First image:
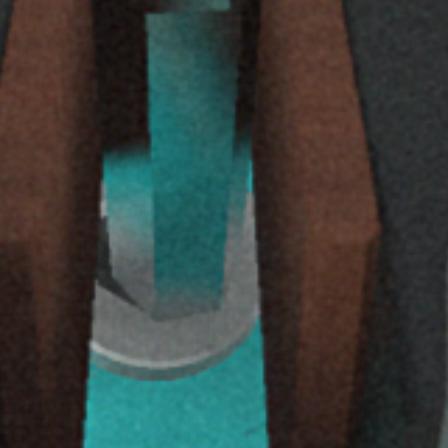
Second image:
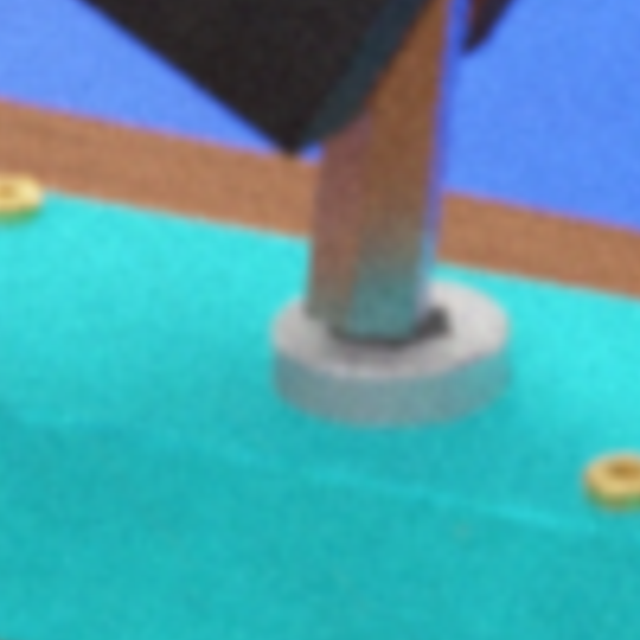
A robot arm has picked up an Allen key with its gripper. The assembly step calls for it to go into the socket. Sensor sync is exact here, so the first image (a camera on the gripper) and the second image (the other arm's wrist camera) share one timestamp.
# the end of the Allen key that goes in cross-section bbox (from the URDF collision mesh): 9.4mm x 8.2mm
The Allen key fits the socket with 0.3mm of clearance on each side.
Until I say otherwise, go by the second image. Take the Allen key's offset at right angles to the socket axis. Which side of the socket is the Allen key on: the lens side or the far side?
the lens side
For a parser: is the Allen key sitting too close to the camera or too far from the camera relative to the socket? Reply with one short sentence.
It is too close to the camera.
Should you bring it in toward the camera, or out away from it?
Out away from it
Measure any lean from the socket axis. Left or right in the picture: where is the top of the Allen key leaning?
Right
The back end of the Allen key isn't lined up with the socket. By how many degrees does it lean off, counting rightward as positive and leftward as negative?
+7°
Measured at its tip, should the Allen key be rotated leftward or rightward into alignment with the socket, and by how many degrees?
Rightward, 7°
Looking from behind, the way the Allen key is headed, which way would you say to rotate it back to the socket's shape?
Counterclockwise.
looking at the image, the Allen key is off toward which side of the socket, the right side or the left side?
the left side
